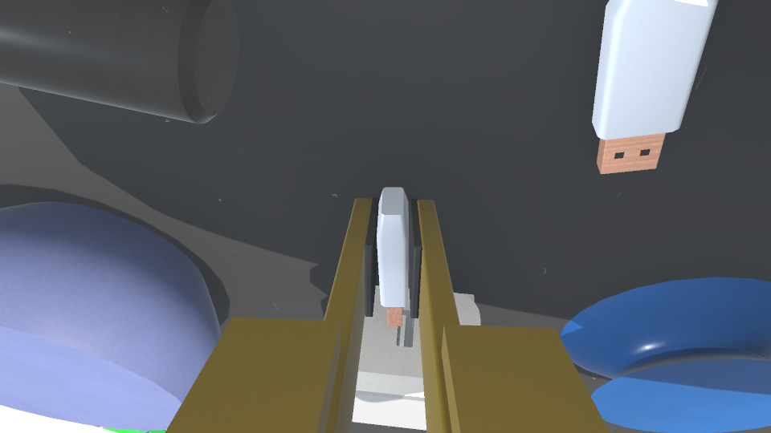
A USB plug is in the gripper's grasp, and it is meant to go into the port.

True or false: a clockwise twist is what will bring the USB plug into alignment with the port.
True

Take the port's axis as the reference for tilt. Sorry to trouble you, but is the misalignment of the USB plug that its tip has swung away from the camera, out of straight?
No

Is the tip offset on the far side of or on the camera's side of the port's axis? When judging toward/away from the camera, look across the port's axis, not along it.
Far side

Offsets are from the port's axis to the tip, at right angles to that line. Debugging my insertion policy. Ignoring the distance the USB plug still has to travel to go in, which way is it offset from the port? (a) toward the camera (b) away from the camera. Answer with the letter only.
b

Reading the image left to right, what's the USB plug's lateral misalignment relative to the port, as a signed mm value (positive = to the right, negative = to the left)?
-3.6 mm

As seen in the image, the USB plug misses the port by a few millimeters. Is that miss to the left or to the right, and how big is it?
To the left, 3.6 mm

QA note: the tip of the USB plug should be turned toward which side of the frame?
Left

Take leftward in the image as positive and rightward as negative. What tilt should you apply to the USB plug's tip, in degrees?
2°
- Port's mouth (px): (405, 327)
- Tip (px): (395, 310)
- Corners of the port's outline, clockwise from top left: (399, 309), (414, 310), (412, 347), (396, 345)
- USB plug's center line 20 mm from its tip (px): (394, 268)
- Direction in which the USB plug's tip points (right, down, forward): [0.04, 0.76, 0.65]
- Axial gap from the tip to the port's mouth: 3.3 mm
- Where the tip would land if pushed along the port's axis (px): (395, 315)
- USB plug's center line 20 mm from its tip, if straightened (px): (396, 275)
